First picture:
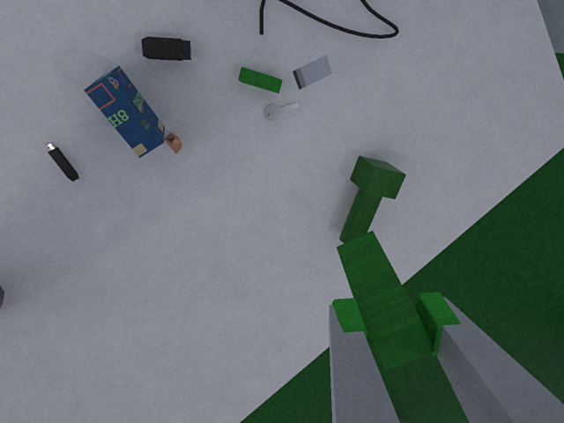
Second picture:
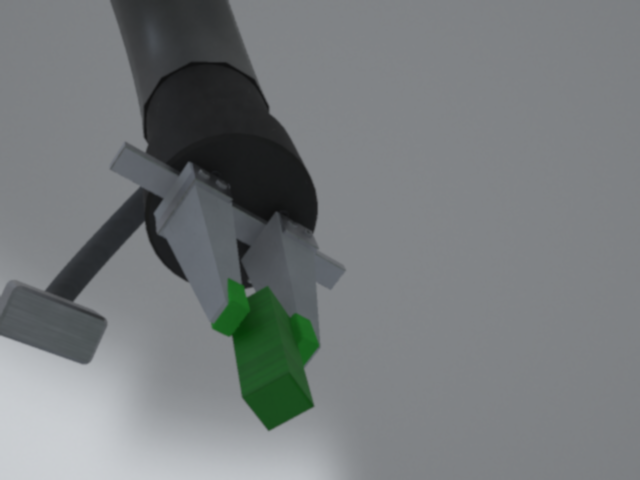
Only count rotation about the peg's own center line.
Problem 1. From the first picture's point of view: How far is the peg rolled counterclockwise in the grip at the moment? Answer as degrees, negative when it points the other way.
26
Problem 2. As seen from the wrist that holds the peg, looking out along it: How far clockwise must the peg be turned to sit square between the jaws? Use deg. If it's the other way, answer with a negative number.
26
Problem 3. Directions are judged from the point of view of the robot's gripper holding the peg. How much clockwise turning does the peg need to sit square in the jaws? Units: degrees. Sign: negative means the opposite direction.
26
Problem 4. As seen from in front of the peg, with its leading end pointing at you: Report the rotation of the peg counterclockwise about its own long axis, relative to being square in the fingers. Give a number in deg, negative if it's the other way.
-26
